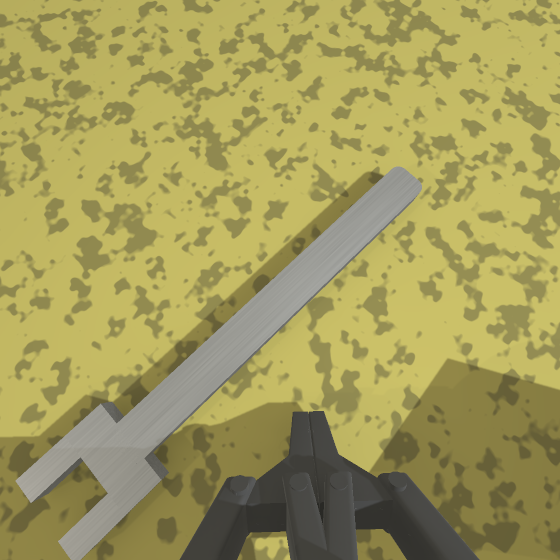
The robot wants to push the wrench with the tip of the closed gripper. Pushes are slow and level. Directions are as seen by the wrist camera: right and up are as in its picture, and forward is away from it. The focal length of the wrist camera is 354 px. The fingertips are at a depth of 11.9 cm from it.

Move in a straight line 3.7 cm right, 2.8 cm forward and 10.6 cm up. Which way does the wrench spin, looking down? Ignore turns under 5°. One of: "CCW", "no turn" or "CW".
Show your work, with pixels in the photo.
The push goes from (308, 424) to (391, 140).
In the photo, it goes mostly up.
The center of mass is at (235, 343).
The push's line passes right of the center of mass.
Pushing up, right of the center of mass, turns it counterclockwise.
Answer: CCW

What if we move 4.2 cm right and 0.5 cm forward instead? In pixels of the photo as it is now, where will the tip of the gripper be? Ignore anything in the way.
(427, 419)

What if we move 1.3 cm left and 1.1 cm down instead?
(267, 456)
